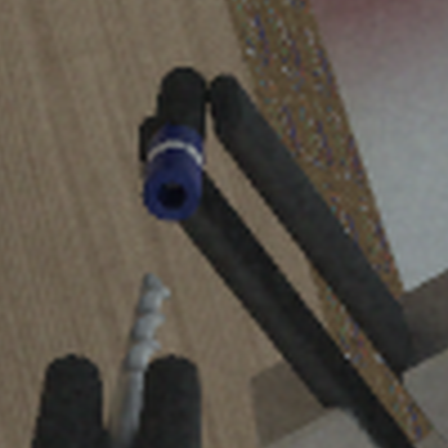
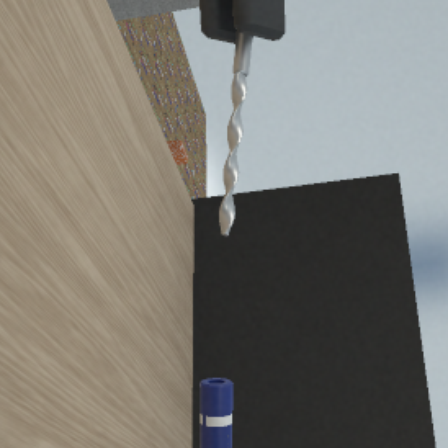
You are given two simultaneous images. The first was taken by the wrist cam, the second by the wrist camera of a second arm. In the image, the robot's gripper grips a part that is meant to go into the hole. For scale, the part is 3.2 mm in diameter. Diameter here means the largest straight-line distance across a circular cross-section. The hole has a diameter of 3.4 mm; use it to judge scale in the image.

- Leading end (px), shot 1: [156, 287]
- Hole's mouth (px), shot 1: [171, 196]
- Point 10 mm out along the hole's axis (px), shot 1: [166, 232]
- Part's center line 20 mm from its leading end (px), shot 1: [141, 351]
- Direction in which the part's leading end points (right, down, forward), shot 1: [0.00, -0.15, 0.99]
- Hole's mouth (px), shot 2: [216, 381]
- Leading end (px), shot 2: [224, 234]
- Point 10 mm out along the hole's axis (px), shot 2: [216, 333]
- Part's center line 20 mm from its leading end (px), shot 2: [235, 132]
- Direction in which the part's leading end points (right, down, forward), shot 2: [-0.11, 0.99, 0.10]
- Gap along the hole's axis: 30 mm
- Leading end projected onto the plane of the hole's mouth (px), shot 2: [224, 378]
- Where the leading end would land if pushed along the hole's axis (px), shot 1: [170, 172]
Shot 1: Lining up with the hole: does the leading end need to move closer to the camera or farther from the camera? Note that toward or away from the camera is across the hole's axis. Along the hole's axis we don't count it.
Farther
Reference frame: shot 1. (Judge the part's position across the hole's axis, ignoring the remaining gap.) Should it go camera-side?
No.
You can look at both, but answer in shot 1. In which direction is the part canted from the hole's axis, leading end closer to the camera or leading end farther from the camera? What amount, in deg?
10 deg farther
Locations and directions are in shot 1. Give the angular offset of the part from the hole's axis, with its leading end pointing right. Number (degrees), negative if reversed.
+1
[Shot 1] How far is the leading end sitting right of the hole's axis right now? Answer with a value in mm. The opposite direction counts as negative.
0
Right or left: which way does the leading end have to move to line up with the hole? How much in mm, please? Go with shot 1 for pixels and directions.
0 mm
